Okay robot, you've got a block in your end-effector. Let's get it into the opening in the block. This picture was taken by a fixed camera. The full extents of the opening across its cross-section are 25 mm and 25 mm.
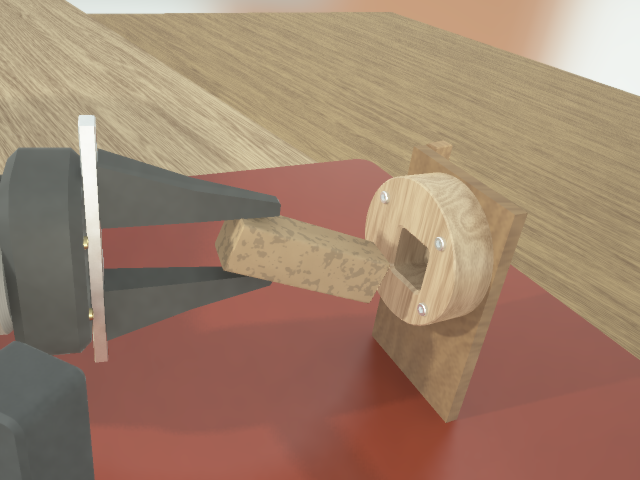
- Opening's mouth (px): [408, 259]
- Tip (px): [371, 272]
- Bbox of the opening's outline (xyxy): [390, 226, 428, 293]
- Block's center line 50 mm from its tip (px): [284, 249]
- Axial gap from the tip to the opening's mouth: 19.1 mm
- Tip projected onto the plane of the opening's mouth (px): [401, 266]
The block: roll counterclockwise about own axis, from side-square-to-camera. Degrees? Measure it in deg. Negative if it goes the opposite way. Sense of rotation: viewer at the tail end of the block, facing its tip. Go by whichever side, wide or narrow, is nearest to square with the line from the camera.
-25
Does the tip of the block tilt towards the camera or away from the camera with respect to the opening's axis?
Away
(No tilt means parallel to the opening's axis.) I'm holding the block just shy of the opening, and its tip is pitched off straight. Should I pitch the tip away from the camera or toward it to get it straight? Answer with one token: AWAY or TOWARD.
TOWARD
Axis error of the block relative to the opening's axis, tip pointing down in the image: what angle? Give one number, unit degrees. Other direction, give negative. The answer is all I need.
21
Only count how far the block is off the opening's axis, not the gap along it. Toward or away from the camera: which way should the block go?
Toward the camera
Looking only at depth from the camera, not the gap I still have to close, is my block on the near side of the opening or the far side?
It's on the far side.
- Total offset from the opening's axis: 7.3 mm
